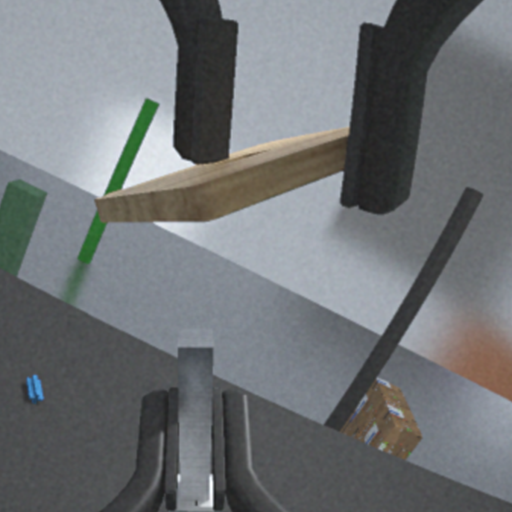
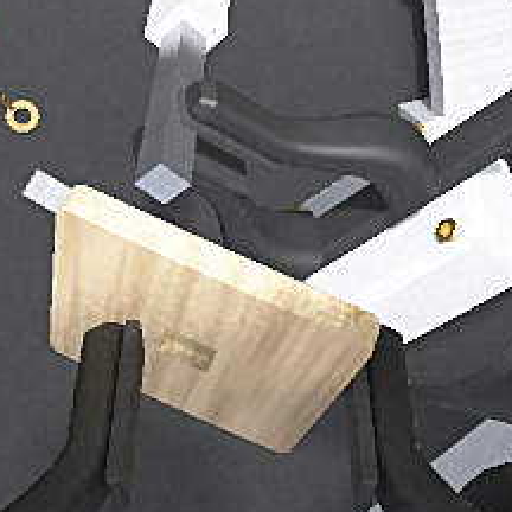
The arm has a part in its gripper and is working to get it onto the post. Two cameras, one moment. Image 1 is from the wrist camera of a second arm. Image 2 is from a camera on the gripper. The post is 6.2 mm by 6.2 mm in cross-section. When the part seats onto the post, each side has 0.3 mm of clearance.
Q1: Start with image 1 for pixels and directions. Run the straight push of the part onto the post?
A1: No. Swing the part's tail end 17° right and 9° towards the camera, pivoting on its leading end. Twist it 31° clockwise, as seen from its tail end. Move the part 8.1 mm left and 2.7 mm away from the camera. Then push it straight on.
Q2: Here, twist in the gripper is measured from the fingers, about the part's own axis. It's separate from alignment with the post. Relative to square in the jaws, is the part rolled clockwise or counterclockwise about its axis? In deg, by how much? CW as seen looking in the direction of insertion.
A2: 13° clockwise
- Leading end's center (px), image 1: (248, 183)
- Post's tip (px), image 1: (195, 337)
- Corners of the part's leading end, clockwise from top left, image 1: (98, 223), (270, 163), (419, 143), (206, 223)
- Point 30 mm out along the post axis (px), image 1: (195, 169)
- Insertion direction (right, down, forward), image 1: [0.01, 0.91, 0.40]
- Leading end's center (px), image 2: (199, 324)
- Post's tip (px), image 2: (162, 184)
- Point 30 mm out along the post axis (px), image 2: (139, 346)
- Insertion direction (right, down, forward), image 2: [0.05, -0.65, 0.76]
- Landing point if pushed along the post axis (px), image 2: (212, 168)
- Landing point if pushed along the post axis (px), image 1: (241, 346)
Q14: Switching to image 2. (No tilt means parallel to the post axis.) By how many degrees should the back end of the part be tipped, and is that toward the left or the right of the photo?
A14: 18°, toward the right.
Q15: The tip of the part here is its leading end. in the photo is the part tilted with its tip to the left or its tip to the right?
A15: right
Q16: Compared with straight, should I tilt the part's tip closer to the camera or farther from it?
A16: Farther from the camera.
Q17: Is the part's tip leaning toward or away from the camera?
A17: It's leaning toward the camera.
